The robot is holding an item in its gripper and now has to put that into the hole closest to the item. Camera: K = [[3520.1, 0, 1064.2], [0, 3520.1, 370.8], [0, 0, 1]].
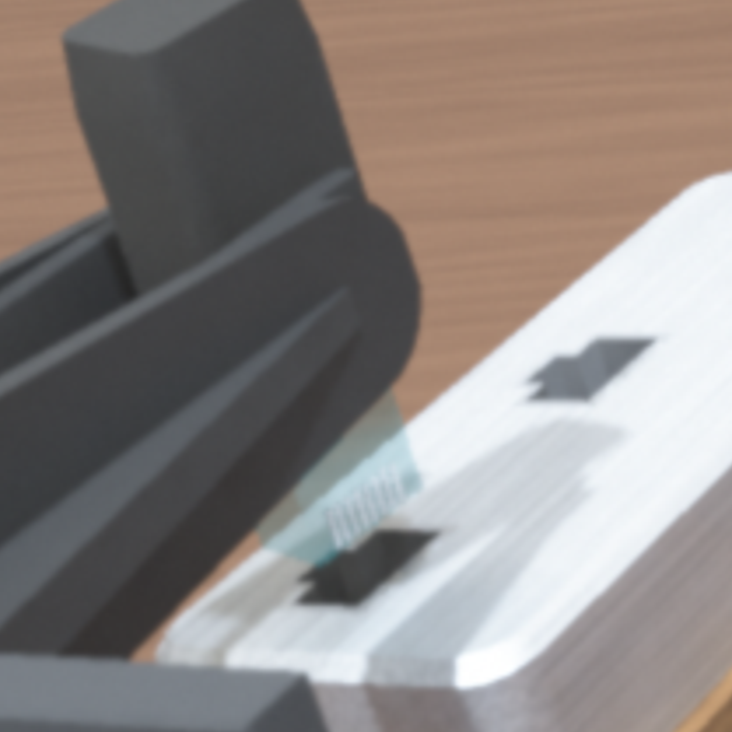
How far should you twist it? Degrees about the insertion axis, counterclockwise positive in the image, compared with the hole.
+11

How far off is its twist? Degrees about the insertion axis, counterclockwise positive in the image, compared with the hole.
-11

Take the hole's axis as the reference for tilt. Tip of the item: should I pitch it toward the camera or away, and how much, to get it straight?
Toward, 7°
